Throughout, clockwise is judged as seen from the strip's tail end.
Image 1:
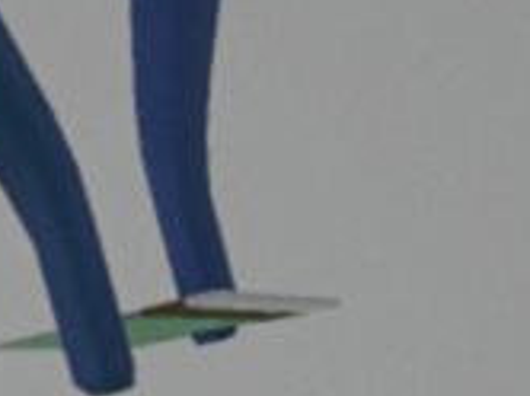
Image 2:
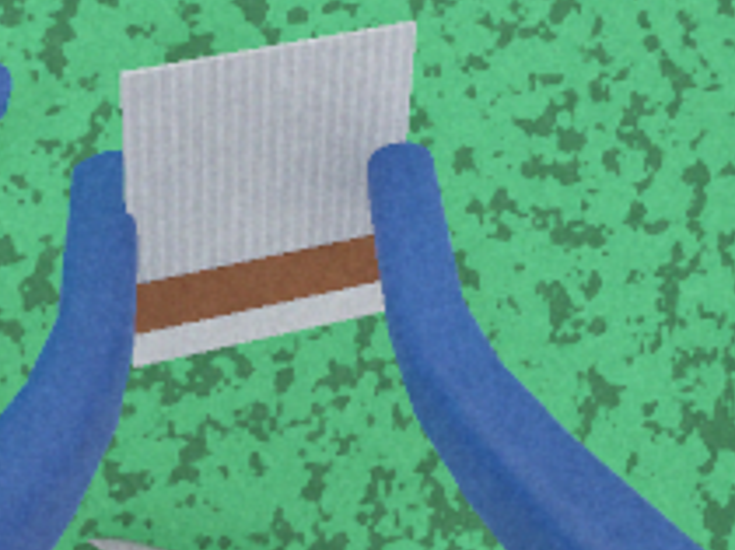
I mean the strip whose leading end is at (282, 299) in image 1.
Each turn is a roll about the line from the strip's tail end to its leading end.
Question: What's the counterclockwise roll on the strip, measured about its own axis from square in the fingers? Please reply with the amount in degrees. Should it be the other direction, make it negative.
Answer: 15
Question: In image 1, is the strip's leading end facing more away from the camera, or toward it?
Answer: toward
